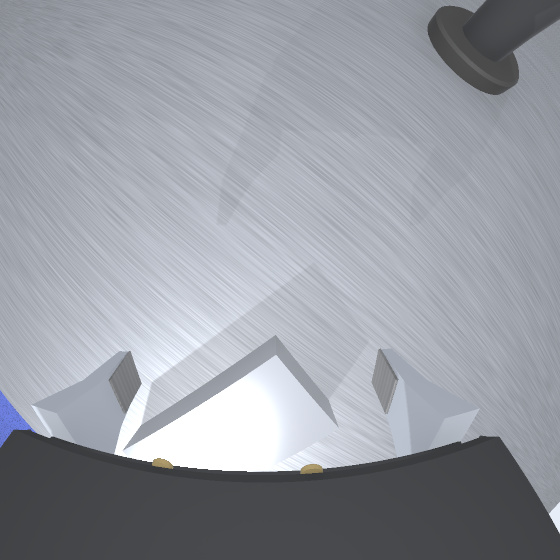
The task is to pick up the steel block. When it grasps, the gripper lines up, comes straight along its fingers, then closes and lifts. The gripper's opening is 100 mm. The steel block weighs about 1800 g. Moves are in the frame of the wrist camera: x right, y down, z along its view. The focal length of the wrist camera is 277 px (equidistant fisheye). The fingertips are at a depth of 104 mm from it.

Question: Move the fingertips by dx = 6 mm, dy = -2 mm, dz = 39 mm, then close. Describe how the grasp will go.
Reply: It slips out of the fingers as they lift.

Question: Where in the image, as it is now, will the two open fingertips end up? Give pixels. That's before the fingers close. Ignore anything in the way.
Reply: [179, 344] and [361, 340]

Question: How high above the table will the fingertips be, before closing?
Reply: 16 mm

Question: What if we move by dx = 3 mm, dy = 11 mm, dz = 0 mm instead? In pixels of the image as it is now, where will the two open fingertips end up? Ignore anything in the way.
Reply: [145, 391] and [379, 389]

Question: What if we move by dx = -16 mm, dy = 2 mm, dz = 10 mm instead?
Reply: [119, 361] and [332, 365]
